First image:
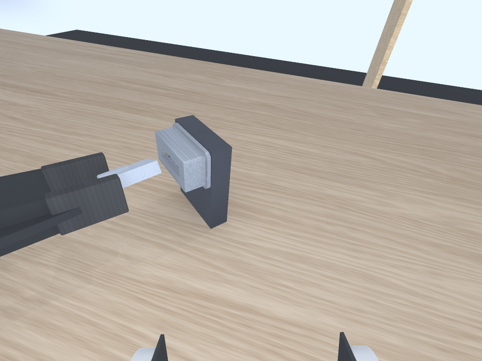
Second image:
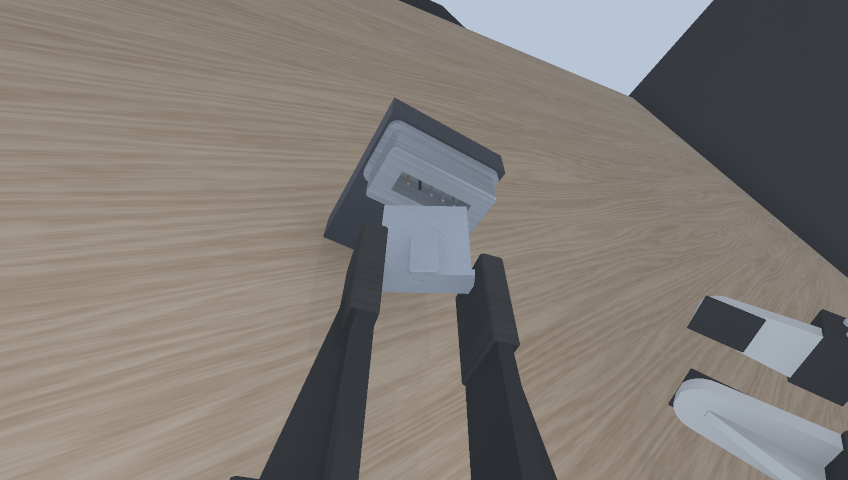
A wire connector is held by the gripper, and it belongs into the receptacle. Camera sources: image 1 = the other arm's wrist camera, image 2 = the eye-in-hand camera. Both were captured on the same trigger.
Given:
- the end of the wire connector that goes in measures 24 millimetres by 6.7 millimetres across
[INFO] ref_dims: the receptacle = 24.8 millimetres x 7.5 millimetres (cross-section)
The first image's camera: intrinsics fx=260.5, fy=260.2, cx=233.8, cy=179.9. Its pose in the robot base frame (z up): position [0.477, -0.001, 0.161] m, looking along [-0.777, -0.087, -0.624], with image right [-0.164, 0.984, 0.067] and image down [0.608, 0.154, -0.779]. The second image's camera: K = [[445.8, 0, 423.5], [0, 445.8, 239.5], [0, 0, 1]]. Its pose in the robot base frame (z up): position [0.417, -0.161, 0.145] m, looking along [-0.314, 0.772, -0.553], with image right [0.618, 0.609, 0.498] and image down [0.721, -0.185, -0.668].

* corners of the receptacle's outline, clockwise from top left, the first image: (159, 144), (178, 166), (179, 178), (161, 155)
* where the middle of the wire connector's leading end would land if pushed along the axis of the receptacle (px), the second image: (425, 198)

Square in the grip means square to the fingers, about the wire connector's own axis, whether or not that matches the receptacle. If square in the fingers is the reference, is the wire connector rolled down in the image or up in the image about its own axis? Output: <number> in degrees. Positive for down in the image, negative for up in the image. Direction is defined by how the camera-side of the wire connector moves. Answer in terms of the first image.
-19

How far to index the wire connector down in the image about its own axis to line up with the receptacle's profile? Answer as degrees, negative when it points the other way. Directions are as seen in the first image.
29
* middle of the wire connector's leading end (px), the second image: (425, 213)
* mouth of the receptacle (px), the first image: (169, 160)
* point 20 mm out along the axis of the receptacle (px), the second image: (432, 238)
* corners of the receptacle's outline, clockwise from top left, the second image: (402, 171), (471, 205), (458, 222), (390, 189)
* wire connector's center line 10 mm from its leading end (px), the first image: (135, 172)

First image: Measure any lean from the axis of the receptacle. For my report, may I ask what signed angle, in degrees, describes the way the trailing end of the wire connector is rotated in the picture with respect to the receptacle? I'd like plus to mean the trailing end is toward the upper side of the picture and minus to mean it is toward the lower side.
-4°

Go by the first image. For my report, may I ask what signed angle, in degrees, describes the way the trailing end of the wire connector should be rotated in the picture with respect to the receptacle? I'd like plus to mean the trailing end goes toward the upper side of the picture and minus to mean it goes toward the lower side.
+4°
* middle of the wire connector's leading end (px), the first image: (153, 165)
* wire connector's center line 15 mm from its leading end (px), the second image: (424, 249)
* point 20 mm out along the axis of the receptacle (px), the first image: (132, 171)
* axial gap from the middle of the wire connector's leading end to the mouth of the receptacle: 8.4 mm
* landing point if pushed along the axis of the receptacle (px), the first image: (168, 161)

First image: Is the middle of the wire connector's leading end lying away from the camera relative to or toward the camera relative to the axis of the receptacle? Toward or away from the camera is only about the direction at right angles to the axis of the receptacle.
away

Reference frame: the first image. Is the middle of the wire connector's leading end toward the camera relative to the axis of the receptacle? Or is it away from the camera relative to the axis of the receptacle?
away
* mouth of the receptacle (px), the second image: (431, 197)

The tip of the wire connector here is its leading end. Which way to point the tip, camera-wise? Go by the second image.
Away from the camera.

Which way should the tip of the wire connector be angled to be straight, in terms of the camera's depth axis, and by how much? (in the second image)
Away from the camera, 4°
